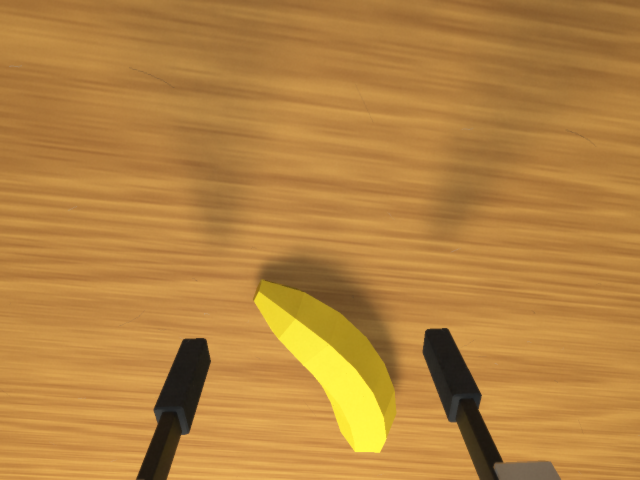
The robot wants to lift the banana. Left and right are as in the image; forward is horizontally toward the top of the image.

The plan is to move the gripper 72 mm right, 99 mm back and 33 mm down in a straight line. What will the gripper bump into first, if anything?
The banana
